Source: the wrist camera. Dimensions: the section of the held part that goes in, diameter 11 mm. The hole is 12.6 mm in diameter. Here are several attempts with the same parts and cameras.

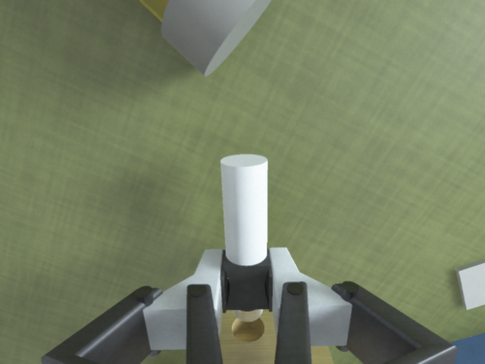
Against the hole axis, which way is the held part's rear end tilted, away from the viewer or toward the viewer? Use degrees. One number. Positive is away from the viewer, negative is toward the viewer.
0
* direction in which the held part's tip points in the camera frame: [0.03, 0.94, 0.34]

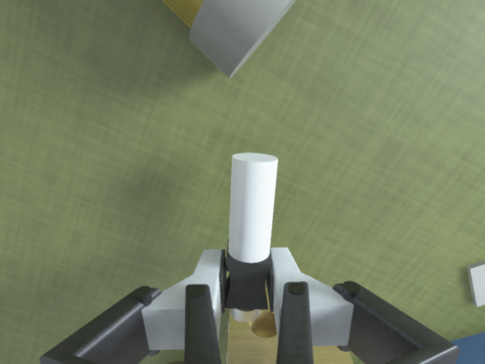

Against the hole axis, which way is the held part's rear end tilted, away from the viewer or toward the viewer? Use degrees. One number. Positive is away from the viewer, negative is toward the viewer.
4
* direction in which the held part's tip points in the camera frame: [-0.05, 0.96, 0.29]

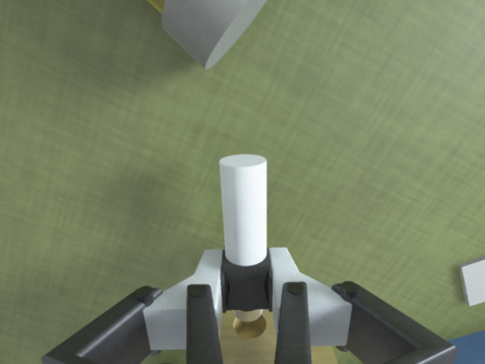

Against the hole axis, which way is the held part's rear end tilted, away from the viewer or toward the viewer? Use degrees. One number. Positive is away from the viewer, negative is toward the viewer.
0
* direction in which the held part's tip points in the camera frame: [0.03, 0.94, 0.35]

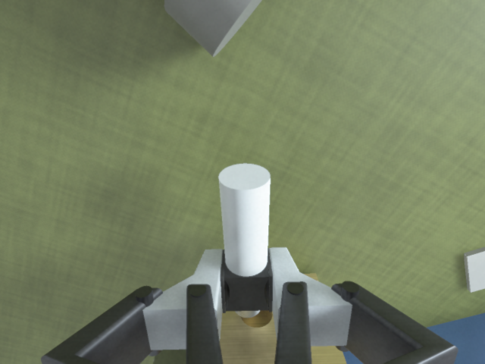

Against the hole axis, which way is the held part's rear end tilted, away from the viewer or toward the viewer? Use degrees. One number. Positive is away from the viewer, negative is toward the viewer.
-6
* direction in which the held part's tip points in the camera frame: [0.02, 0.85, 0.53]

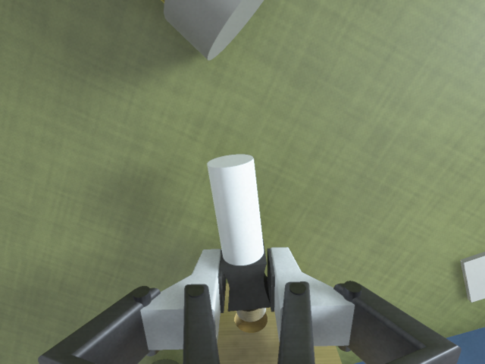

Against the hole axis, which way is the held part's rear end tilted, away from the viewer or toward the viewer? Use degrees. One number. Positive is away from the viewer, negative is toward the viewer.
0
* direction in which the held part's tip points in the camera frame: [0.12, 0.93, 0.33]

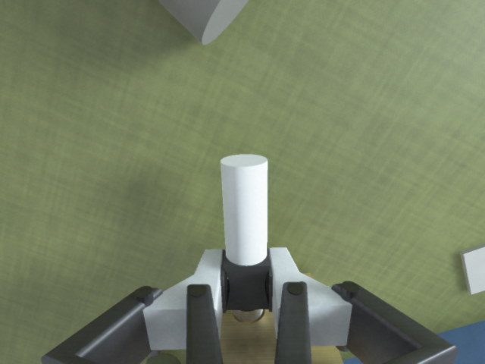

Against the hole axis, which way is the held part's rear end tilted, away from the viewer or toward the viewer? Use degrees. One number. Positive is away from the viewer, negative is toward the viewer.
0
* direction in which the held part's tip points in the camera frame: [0.03, 0.94, 0.34]

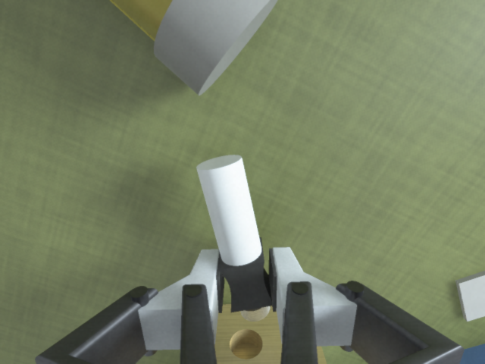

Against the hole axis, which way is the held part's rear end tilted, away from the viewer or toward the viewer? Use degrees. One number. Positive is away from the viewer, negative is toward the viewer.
1
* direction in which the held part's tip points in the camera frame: [0.21, 0.92, 0.32]

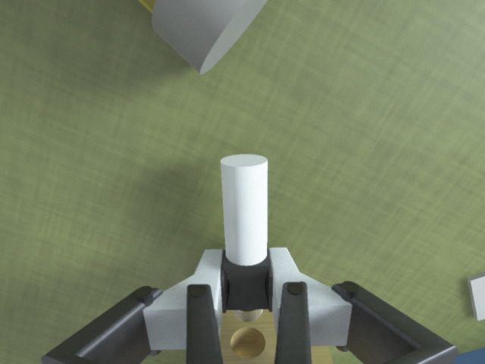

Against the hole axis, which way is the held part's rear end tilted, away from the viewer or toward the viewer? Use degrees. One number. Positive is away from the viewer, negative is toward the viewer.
0
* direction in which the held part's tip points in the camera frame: [0.03, 0.94, 0.34]
